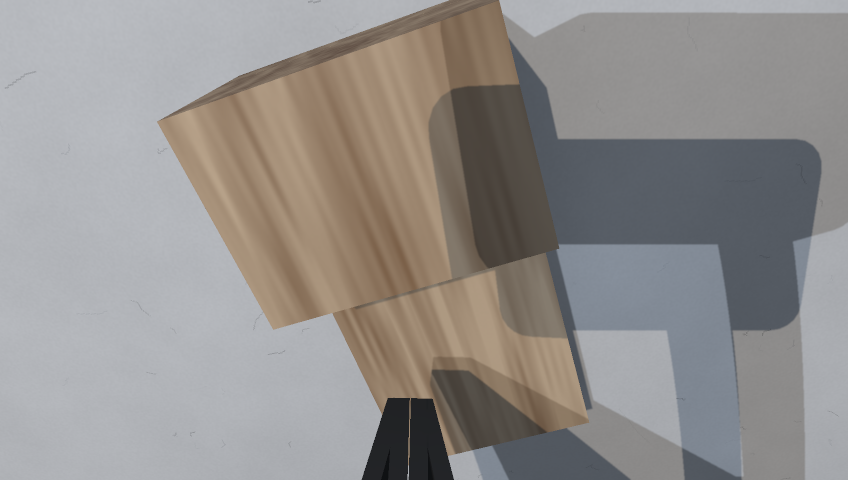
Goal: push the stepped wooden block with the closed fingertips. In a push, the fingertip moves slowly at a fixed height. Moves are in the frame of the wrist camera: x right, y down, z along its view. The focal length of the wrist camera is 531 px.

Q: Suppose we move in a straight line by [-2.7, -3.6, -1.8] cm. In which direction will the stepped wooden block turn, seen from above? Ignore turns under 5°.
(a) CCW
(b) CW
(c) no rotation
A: b
